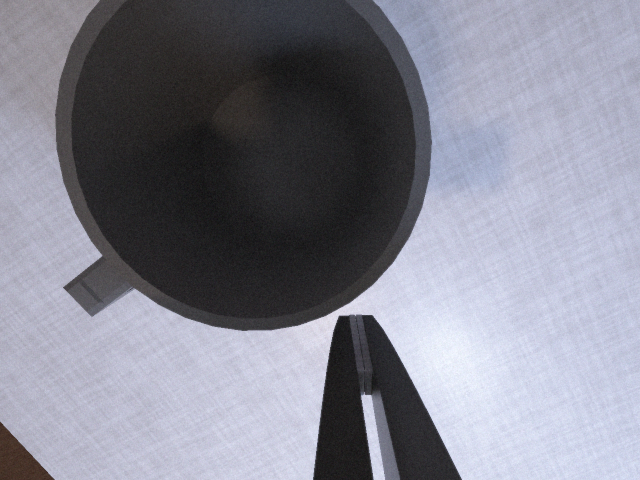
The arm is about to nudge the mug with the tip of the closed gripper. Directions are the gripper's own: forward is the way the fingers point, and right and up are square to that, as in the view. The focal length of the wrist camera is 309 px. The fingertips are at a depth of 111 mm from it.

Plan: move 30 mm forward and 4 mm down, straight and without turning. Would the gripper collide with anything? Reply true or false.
false

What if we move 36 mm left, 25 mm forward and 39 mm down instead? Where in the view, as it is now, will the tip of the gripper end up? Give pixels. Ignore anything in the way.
[275, 360]

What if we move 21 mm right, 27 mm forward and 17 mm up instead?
[399, 250]
